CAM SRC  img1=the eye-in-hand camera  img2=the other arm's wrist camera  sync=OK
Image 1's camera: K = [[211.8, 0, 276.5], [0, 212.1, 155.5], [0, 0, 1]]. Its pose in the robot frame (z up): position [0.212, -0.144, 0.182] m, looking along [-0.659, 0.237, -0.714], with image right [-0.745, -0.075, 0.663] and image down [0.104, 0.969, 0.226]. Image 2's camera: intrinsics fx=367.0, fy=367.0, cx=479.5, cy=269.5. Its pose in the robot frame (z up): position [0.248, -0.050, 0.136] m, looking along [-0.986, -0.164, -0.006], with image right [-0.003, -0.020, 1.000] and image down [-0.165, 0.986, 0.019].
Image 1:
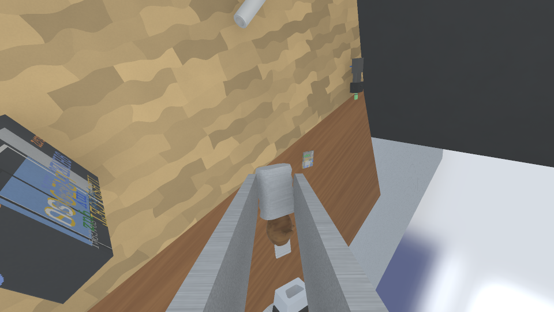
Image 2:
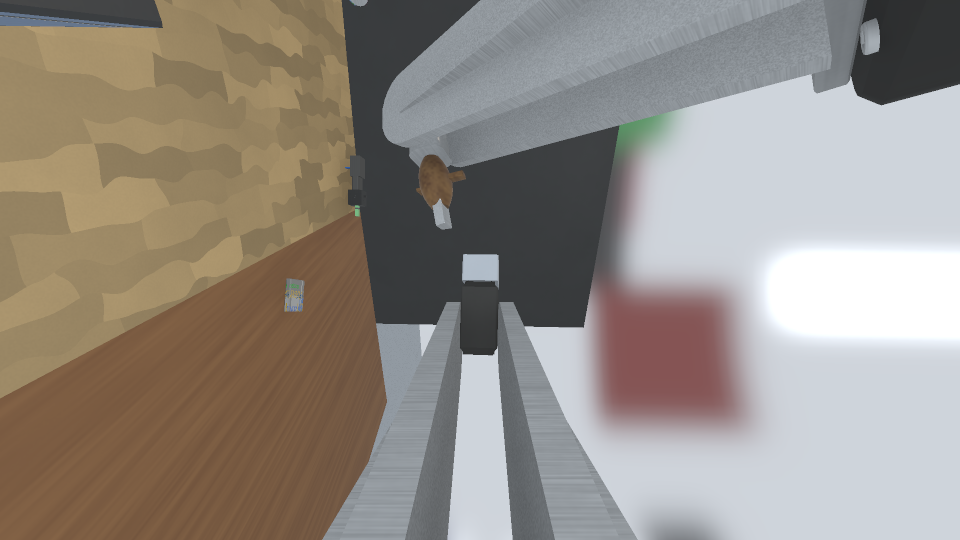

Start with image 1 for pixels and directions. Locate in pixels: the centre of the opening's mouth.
(293, 290)
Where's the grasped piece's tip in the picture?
(282, 254)
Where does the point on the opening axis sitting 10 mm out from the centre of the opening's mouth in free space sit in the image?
(297, 270)
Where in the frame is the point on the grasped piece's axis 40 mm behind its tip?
(273, 167)
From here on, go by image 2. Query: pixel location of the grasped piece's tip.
(443, 226)
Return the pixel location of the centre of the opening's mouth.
(482, 261)
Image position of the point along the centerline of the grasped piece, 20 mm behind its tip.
(431, 157)
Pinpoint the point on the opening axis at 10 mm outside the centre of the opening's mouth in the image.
(483, 224)
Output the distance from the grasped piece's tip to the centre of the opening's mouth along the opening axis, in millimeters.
9.8 mm
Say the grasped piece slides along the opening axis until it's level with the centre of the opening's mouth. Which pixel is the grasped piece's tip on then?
(441, 261)
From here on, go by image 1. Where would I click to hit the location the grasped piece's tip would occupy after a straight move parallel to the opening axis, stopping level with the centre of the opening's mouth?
(279, 272)
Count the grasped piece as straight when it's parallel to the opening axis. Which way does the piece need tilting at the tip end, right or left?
Left
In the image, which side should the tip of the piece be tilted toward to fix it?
Left
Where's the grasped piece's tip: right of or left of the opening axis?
left
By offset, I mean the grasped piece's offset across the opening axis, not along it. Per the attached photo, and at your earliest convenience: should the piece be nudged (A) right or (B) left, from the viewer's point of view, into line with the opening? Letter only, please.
A
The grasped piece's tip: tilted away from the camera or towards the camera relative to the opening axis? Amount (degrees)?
towards, 3.6°
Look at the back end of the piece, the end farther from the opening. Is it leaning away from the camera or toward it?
Away
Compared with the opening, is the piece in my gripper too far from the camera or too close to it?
It's too far from the camera.
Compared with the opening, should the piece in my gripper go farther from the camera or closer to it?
It should go closer to the camera.
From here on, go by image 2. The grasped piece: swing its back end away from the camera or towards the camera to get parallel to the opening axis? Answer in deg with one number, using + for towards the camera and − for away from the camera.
-4.8
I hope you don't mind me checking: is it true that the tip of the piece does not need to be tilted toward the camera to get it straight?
No
